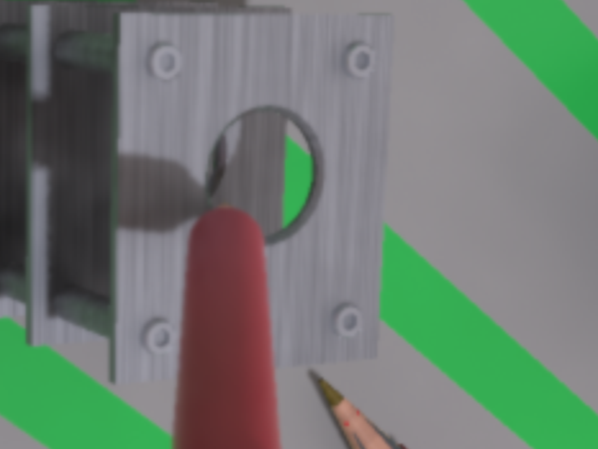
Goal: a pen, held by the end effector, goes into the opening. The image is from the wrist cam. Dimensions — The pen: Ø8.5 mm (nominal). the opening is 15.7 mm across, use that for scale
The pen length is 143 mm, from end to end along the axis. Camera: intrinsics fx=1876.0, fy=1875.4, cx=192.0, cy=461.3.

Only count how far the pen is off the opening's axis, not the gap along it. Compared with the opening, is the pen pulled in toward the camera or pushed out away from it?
Pulled in

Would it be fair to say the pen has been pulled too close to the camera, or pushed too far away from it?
pulled

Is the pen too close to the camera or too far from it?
Too close

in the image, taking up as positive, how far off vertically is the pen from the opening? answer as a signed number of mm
-4.5 mm

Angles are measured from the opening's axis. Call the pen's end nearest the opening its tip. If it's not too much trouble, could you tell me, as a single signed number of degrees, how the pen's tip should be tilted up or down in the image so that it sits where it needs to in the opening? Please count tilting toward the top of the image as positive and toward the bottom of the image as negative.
-11.7°

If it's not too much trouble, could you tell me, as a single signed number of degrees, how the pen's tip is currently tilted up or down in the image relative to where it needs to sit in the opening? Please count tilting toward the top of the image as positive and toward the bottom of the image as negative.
+11.7°

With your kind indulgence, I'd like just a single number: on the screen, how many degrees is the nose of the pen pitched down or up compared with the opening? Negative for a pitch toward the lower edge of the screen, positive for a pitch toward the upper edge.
+11.7°

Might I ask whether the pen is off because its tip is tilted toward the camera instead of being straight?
No
